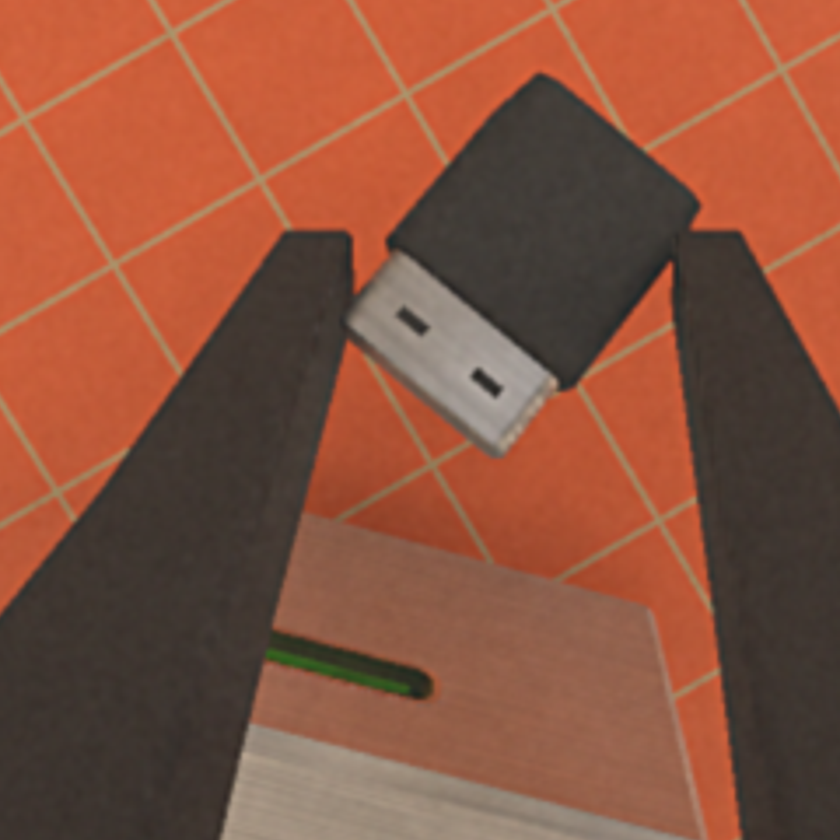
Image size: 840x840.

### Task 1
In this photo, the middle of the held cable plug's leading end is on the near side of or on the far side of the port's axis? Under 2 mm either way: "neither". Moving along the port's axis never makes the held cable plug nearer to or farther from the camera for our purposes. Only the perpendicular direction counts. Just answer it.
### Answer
near side
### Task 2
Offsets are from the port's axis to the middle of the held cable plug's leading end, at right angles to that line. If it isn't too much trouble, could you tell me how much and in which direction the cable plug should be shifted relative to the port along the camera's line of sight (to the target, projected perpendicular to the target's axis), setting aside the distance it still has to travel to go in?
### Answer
4 mm away from the camera
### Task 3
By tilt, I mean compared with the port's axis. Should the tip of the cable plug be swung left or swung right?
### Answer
It should be swung right.
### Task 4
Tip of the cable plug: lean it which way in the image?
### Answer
Right
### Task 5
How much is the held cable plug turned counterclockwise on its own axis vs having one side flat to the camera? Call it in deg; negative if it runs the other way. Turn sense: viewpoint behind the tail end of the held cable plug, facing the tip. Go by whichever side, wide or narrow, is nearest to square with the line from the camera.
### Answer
2.4
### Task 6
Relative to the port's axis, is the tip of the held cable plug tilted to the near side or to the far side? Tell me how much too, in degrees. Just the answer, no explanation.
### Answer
near side, 23.9°
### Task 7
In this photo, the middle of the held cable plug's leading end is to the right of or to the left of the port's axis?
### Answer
right
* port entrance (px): (329, 661)
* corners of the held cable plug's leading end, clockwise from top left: (335, 317), (506, 458), (493, 462), (330, 326)
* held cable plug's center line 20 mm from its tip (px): (542, 234)
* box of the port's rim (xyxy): [219, 618, 434, 704]
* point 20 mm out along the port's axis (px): (385, 471)
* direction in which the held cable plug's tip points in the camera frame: [-0.60, 0.72, -0.34]
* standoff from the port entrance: 29 mm
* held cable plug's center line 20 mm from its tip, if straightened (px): (474, 192)
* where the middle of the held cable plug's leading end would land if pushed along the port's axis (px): (332, 678)
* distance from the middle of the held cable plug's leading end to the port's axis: 4 mm
